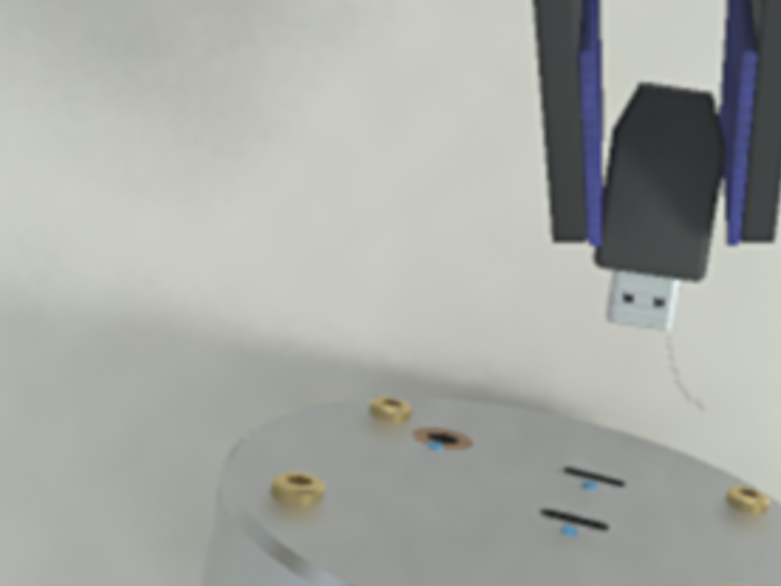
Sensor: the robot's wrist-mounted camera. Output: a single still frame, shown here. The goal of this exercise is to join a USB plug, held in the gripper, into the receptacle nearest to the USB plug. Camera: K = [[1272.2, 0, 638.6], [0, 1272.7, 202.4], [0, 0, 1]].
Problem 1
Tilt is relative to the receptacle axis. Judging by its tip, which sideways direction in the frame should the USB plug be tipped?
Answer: Left

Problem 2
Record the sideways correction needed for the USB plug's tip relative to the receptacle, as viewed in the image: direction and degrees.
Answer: Left, 4°

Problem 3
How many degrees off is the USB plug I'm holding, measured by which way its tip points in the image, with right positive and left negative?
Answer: 4°

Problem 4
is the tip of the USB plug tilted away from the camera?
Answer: yes

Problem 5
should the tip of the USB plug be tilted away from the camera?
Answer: no

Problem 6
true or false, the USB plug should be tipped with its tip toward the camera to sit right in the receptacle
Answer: true

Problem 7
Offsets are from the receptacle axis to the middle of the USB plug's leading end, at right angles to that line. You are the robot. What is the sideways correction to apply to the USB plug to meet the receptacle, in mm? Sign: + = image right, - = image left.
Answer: -2.4 mm

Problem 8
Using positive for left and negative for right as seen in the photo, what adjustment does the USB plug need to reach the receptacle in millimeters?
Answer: +2.4 mm

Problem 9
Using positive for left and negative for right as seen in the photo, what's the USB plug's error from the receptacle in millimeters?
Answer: -2.4 mm
